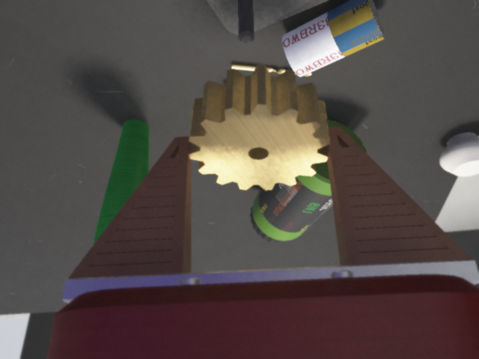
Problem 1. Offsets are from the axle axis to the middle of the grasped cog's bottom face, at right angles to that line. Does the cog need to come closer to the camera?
Yes.
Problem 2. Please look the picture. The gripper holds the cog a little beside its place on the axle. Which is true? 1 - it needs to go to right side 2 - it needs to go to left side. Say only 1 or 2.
2
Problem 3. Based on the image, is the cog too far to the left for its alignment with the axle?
No
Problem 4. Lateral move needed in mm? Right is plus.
-3.1 mm
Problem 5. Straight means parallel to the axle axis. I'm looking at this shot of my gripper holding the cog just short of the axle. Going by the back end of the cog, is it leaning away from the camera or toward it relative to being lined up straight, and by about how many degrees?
Toward the camera, 5°
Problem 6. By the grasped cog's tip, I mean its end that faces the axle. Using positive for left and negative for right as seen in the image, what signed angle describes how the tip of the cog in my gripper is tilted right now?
-2°
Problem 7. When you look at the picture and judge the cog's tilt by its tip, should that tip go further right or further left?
The tip should go further left.
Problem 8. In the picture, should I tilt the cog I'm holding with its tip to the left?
Yes
